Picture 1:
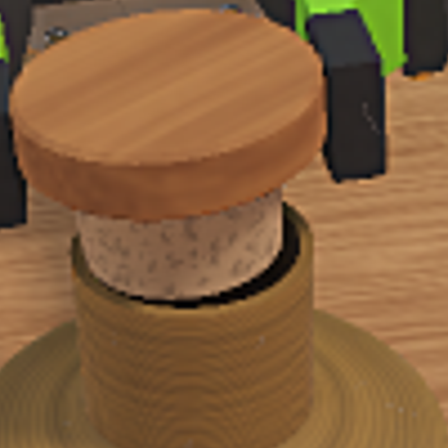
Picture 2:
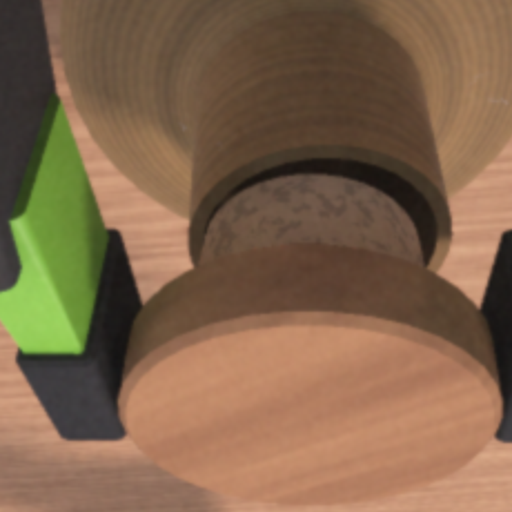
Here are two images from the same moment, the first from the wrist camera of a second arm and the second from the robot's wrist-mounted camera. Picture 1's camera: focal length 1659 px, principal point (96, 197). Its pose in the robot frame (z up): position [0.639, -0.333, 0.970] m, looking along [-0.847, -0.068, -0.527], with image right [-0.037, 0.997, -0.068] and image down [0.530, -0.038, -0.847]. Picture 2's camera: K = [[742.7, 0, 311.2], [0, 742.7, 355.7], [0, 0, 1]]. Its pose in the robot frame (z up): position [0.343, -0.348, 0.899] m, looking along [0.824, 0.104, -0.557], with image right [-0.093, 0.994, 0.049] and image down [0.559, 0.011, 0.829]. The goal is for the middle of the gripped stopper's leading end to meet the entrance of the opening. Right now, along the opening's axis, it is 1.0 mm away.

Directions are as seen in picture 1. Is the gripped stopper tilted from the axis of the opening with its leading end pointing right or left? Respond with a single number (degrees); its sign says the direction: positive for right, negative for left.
3.3
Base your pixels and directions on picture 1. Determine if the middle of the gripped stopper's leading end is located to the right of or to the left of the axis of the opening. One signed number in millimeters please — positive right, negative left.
-1.3
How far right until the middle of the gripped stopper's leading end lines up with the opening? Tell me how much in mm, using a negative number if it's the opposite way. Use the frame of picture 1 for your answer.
1.3
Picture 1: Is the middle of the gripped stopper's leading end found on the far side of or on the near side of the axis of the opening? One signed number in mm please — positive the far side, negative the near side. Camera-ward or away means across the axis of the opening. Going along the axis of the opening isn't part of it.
-0.4
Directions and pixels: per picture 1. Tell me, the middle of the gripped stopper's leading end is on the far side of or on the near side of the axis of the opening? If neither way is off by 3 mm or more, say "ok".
ok
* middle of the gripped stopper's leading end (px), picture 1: (183, 241)
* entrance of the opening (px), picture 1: (191, 244)
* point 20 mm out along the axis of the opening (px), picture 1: (186, 133)
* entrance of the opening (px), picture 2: (320, 248)
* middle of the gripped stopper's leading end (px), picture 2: (311, 256)
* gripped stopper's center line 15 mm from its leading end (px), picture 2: (311, 340)
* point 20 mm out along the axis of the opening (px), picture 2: (329, 364)
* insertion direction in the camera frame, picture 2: [-0.05, -0.83, 0.56]
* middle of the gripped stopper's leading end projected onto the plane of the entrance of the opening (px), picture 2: (311, 250)
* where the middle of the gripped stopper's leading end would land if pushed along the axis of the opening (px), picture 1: (183, 246)
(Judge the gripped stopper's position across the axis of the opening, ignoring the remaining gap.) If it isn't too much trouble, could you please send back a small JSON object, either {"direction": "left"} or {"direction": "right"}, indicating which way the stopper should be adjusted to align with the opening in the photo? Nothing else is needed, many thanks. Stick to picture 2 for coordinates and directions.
{"direction": "right"}
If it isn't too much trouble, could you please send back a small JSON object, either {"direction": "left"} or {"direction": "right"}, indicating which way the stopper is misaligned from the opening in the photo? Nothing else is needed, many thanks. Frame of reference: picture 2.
{"direction": "left"}
